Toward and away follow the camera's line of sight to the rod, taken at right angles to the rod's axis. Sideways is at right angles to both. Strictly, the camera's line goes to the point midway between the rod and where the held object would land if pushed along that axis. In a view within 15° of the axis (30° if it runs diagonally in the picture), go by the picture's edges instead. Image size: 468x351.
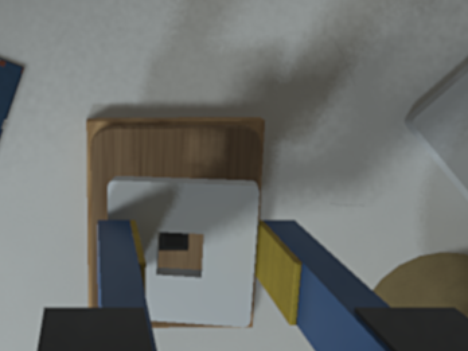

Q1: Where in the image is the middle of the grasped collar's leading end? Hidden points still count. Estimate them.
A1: (180, 247)
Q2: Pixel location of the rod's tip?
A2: (174, 237)
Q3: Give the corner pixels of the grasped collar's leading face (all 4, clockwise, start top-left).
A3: (111, 175), (258, 180), (248, 318), (110, 308)
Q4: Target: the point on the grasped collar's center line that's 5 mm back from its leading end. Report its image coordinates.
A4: (180, 252)
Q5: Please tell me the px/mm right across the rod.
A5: 3.2
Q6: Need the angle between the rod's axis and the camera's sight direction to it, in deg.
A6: 18
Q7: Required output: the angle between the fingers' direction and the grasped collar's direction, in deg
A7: 10
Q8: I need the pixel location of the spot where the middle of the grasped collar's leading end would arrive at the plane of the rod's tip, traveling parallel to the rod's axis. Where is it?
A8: (176, 238)
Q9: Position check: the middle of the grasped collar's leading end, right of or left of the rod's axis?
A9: right
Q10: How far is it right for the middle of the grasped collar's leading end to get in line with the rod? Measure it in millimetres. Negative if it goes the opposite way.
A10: -0.7
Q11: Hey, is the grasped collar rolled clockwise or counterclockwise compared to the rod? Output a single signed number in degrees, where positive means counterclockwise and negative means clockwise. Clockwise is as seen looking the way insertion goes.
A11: 0
